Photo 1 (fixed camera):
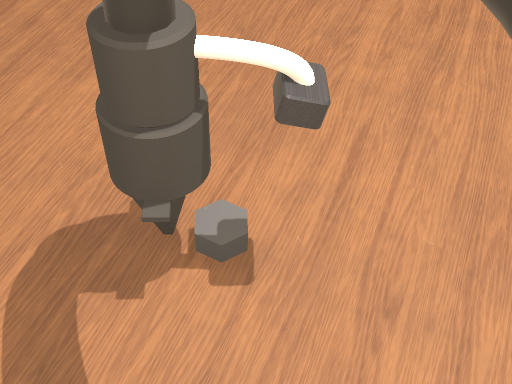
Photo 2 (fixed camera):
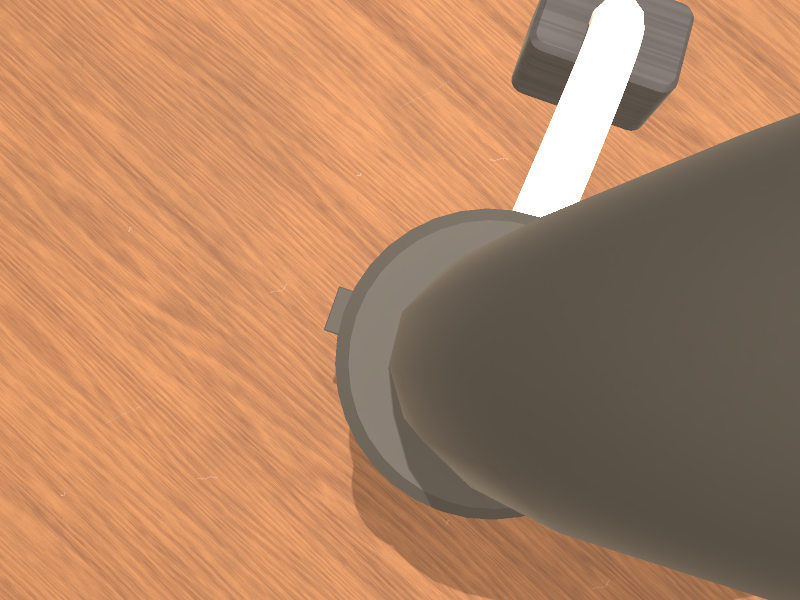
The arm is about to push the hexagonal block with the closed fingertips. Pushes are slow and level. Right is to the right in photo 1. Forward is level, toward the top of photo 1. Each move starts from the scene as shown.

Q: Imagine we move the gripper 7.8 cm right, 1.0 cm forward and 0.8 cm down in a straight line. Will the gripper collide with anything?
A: Yes

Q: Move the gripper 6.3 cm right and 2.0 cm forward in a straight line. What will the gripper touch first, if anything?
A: The hexagonal block

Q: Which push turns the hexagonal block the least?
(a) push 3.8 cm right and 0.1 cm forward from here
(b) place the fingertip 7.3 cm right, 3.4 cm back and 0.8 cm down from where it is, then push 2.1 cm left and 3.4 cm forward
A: (a)

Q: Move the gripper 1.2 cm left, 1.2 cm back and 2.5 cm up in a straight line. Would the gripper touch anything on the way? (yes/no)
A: no

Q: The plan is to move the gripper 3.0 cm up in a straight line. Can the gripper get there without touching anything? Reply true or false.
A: true

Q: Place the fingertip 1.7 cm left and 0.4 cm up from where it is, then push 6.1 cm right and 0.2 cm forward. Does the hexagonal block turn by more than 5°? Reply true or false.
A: false

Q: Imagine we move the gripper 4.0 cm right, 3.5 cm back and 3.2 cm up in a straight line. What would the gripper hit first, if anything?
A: Nothing

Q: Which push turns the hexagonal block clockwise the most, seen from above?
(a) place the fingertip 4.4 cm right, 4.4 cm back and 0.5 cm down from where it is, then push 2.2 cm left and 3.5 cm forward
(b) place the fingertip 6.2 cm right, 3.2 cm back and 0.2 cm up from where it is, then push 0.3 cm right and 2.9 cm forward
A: (a)

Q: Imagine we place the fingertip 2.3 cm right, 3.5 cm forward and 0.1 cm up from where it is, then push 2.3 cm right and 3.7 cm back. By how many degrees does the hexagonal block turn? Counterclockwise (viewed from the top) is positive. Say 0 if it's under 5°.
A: 0

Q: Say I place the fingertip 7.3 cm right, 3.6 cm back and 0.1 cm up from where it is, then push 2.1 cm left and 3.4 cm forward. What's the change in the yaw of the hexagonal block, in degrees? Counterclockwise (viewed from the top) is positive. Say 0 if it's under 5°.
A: 17

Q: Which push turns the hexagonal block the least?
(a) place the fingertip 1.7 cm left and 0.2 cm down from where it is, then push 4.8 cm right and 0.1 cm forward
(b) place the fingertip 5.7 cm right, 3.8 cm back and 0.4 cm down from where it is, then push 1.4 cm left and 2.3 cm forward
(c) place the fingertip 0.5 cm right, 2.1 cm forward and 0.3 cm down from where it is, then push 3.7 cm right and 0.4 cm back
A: (a)
